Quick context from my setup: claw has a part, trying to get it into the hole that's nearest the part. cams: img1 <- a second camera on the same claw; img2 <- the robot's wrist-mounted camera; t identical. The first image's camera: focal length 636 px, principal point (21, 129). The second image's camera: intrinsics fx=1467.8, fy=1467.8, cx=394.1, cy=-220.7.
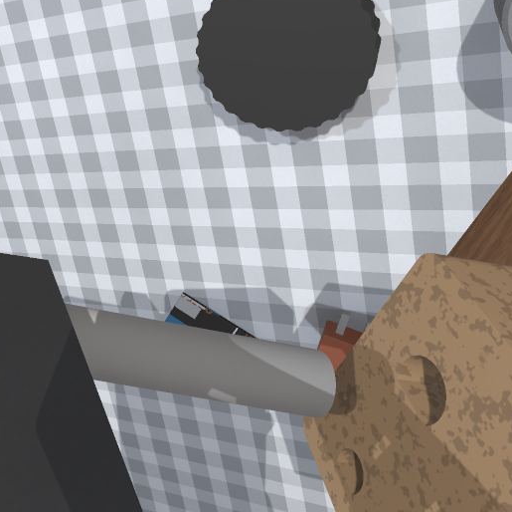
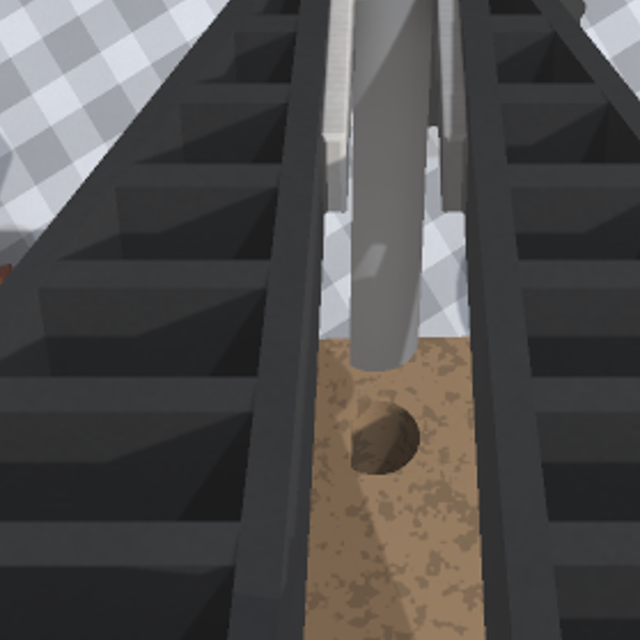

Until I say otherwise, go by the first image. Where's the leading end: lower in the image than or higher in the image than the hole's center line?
lower
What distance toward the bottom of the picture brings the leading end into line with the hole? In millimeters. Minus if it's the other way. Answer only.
-1
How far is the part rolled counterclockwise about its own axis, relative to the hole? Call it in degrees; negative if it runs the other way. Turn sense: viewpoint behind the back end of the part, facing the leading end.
-1
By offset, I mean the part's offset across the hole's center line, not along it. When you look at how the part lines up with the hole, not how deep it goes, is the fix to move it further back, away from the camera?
Yes
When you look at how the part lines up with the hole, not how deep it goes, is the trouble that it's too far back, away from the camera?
No
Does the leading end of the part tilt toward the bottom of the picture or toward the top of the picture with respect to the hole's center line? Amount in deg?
down, 2 deg
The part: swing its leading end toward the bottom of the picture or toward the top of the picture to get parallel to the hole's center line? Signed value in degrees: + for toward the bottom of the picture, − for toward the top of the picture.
-2
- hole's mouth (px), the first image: (420, 389)
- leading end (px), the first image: (315, 383)
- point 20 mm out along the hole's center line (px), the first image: (313, 375)
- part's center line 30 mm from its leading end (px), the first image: (145, 352)
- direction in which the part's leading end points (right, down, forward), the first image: [0.97, 0.20, 0.10]
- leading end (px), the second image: (375, 337)
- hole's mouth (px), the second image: (376, 437)
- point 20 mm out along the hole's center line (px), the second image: (375, 328)
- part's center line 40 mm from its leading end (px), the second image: (381, 77)
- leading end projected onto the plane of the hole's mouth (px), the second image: (376, 446)
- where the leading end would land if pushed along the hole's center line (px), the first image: (424, 397)
